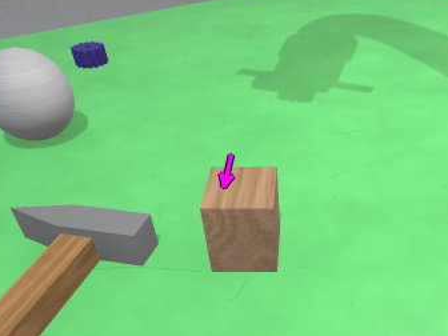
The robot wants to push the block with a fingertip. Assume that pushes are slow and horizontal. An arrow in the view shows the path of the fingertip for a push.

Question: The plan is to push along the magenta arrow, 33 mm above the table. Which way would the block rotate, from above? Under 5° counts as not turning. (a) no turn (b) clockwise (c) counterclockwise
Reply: c
